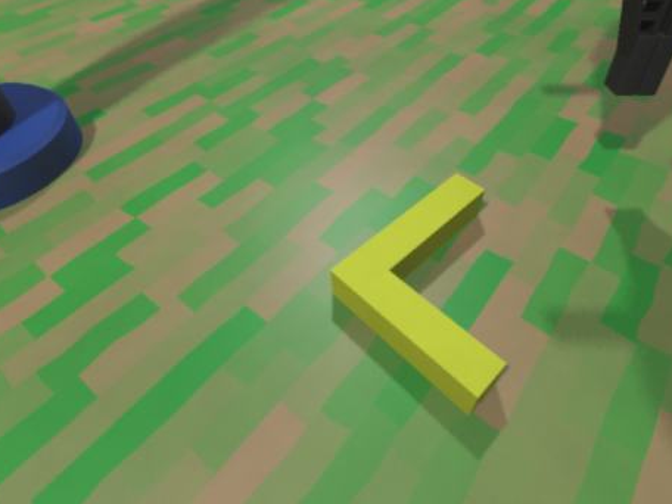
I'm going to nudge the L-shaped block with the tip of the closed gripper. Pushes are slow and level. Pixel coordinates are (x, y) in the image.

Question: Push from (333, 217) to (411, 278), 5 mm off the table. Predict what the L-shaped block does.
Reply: It slides along with almost no turn.
